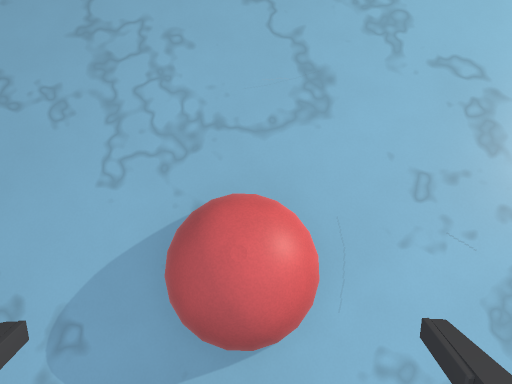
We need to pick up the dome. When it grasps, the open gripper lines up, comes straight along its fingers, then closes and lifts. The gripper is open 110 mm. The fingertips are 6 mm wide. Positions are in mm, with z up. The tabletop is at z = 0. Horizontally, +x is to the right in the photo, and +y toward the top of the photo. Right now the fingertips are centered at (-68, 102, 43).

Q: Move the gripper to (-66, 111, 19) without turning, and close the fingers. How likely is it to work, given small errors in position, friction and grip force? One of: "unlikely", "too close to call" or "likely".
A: unlikely

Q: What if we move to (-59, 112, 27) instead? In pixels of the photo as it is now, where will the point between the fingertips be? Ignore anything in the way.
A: (256, 294)

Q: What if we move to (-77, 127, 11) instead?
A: (210, 260)

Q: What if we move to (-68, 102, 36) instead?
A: (225, 328)
